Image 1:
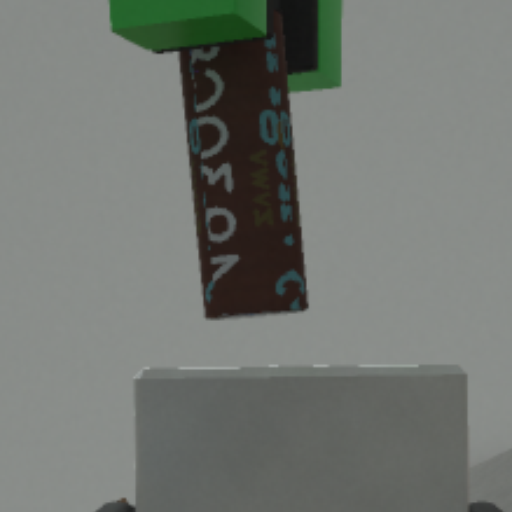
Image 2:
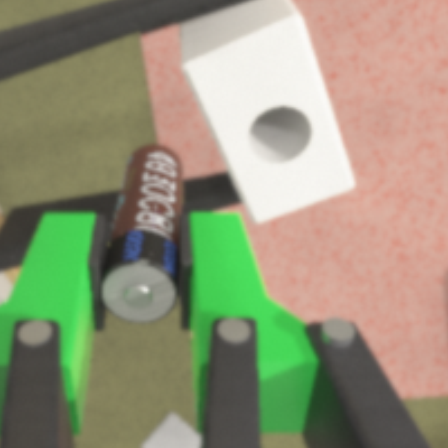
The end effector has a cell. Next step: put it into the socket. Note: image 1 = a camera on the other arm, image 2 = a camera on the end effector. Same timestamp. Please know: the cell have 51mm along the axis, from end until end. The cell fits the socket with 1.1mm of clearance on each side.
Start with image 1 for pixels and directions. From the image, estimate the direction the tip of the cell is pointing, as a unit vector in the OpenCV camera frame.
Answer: [0.09, 0.99, 0.08]

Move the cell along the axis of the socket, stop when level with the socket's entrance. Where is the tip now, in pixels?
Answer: [257, 368]

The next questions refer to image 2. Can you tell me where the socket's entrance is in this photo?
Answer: [279, 135]

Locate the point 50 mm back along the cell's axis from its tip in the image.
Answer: [138, 294]

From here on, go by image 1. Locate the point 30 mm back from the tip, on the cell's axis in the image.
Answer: [235, 93]

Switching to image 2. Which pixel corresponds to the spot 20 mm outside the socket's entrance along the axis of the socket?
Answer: [294, 175]

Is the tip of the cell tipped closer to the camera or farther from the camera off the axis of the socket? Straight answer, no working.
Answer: farther

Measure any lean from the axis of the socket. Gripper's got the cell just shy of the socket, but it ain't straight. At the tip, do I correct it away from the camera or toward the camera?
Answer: Toward

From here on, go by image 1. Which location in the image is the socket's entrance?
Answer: [302, 366]

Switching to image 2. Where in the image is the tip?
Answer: [154, 169]

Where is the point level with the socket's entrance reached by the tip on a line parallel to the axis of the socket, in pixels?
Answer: [155, 155]

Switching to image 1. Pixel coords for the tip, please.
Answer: [257, 315]

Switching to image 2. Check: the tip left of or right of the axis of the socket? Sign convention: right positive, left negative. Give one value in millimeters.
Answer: -32

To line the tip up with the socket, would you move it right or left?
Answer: right

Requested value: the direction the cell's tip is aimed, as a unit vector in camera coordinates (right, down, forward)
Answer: [0.02, -0.53, 0.85]

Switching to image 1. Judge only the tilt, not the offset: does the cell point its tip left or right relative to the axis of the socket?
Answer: right

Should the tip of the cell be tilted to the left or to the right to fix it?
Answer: The tip should be tilted to the left.
